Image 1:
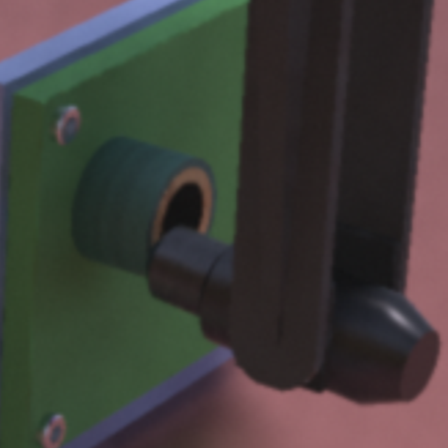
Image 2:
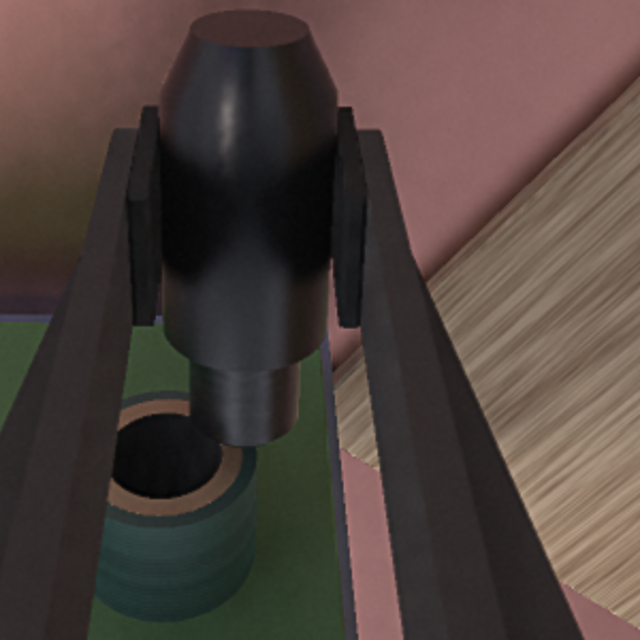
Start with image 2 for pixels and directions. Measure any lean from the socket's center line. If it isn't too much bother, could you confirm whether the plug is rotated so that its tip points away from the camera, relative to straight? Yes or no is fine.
No

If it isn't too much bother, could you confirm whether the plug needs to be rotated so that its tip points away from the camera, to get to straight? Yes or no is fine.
Yes

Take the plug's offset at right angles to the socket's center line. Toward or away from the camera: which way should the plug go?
Toward the camera

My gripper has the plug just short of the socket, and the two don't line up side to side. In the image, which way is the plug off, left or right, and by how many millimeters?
Right, 9 mm

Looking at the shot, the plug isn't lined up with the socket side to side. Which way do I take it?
Left

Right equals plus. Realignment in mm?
-9 mm
